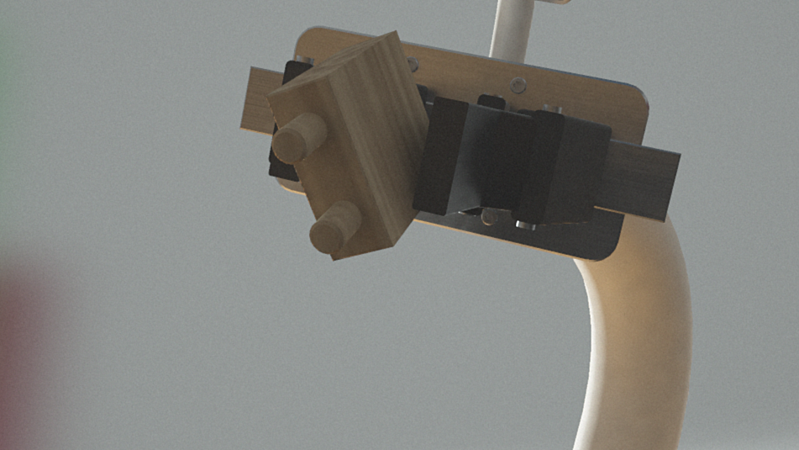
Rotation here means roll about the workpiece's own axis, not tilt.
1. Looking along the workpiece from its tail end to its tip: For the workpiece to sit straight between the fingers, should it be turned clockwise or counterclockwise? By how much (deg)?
28 degrees counterclockwise

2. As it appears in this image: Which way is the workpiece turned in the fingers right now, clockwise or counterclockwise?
Counterclockwise

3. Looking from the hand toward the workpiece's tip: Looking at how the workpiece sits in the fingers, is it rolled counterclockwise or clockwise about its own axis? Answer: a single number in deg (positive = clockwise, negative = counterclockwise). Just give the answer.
28

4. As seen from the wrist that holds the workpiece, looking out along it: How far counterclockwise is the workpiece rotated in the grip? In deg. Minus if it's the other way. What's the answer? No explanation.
-28
